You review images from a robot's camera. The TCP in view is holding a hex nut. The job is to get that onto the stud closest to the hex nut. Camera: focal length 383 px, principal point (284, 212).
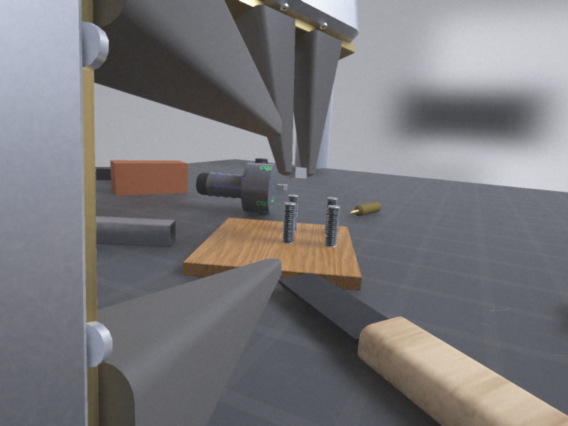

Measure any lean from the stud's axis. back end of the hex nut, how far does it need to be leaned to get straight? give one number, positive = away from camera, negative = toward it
-9°

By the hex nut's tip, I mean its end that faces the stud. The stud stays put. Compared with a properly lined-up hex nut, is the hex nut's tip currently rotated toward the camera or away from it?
The tip is rotated 9° toward the camera.

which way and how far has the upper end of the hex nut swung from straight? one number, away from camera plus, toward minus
+9°

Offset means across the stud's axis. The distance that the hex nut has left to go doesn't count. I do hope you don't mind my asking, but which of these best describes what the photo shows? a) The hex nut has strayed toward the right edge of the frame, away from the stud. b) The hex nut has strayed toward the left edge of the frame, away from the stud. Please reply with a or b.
a

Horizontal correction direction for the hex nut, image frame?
left

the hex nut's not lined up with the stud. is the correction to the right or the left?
to the left
